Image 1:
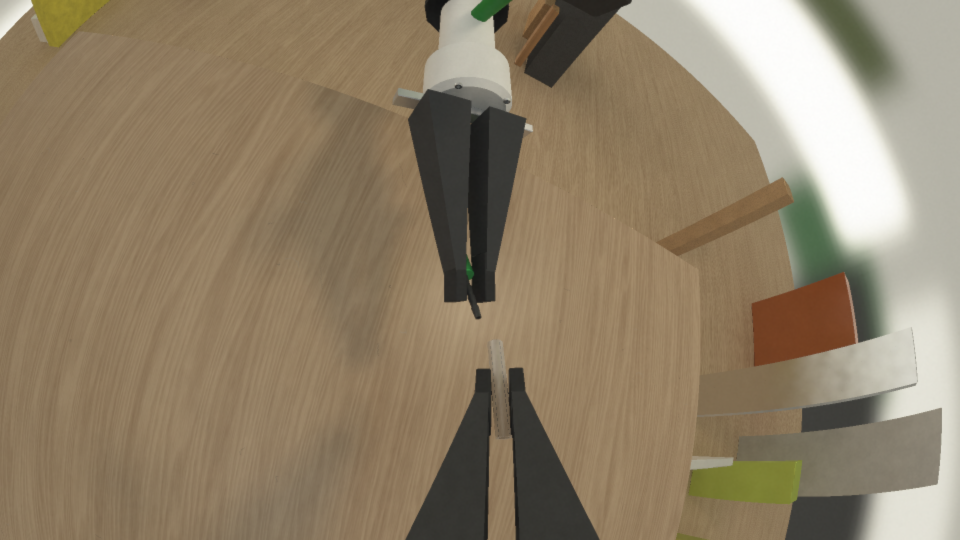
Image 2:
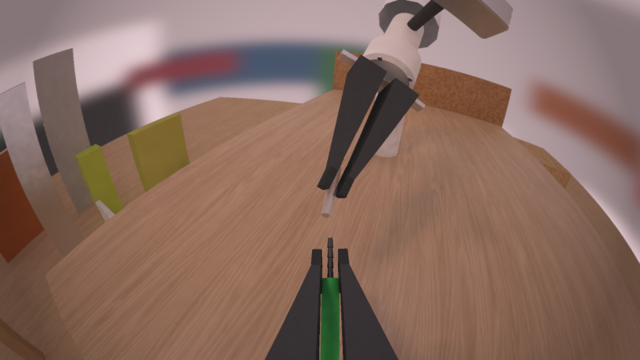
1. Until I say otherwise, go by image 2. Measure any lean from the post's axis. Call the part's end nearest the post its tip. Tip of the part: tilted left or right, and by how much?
Left by 12°
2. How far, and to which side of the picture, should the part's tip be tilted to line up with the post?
12° to the right
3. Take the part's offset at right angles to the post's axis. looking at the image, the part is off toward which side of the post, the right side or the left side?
the left side
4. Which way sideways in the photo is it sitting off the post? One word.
left
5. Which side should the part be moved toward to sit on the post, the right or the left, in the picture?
right
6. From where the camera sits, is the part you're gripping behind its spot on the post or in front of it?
In front
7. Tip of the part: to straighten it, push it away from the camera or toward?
Away
